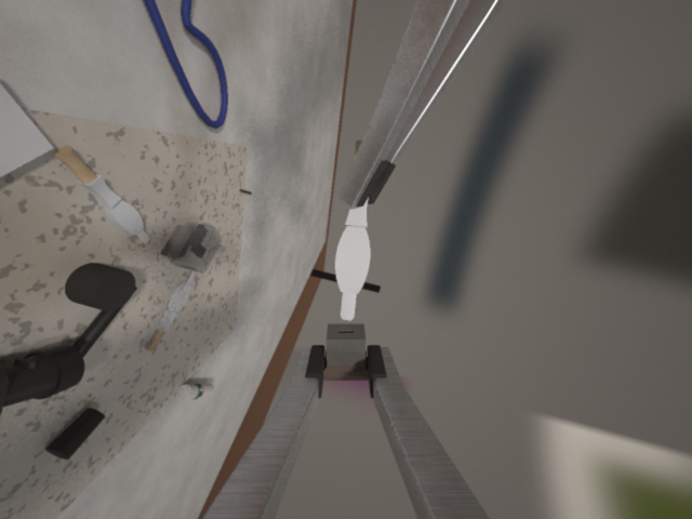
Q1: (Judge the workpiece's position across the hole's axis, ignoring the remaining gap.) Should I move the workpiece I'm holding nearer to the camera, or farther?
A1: I should move it nearer.

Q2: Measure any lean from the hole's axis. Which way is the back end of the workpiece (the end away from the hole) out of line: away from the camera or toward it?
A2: Away from the camera

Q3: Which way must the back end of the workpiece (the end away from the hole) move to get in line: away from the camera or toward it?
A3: Toward it

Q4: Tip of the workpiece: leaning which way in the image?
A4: Left
